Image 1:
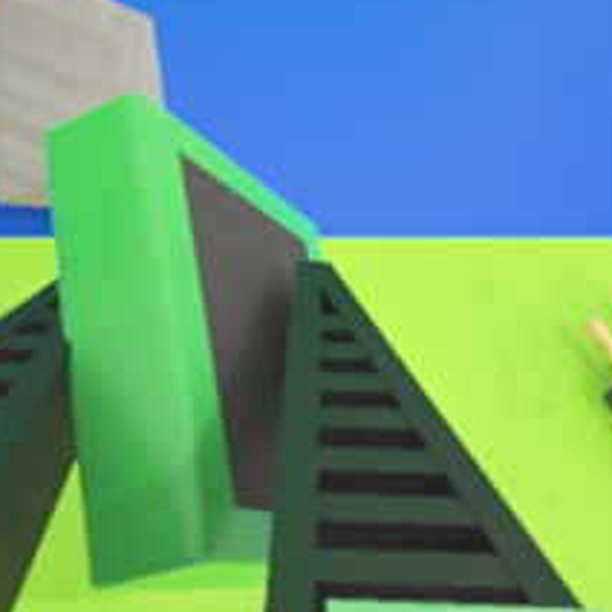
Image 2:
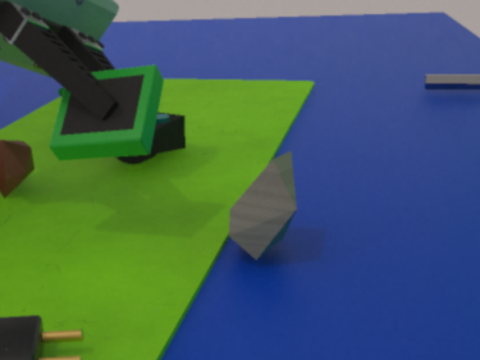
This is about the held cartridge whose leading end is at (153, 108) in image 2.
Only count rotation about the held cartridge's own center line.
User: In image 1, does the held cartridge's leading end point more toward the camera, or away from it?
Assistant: away
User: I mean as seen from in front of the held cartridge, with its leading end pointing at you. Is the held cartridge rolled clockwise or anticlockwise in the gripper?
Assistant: clockwise
